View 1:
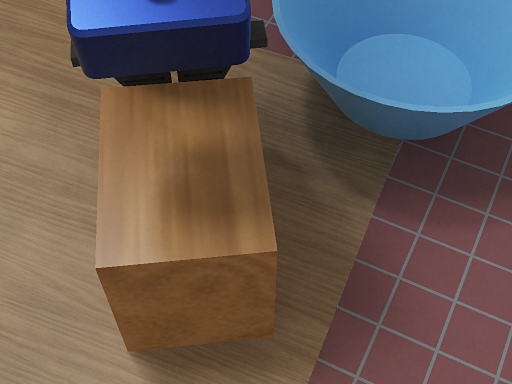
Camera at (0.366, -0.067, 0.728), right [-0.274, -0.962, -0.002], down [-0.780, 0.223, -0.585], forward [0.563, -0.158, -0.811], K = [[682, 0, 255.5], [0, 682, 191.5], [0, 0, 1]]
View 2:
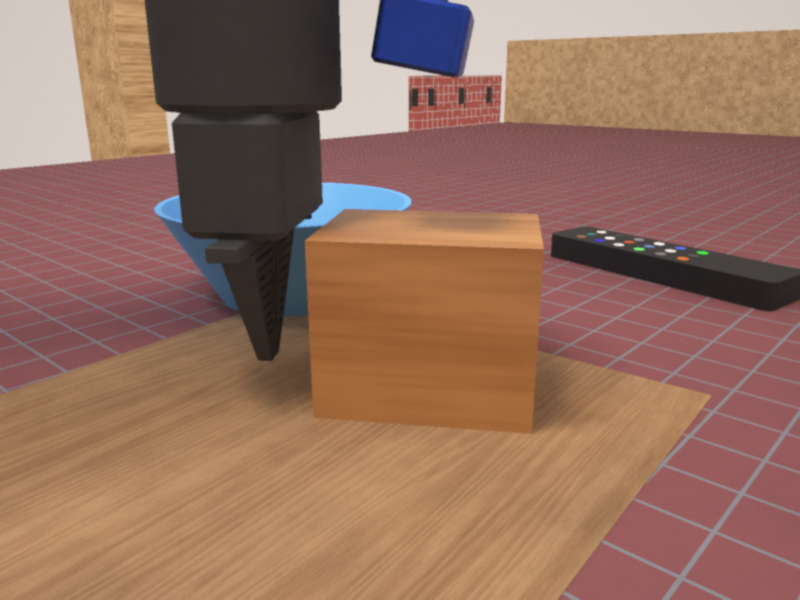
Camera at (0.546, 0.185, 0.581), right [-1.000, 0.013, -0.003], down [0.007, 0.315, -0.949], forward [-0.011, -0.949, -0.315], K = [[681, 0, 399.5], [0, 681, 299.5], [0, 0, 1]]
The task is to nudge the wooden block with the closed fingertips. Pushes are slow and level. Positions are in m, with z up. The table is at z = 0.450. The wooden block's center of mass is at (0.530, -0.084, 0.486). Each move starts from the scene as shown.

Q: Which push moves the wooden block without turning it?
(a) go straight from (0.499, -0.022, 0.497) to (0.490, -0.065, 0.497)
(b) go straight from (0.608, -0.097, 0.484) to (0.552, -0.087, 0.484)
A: (b)

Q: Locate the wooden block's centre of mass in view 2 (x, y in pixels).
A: (430, 311)

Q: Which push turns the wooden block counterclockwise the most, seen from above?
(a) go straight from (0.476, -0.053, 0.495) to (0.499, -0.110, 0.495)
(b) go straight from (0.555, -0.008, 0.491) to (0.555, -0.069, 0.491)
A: (a)
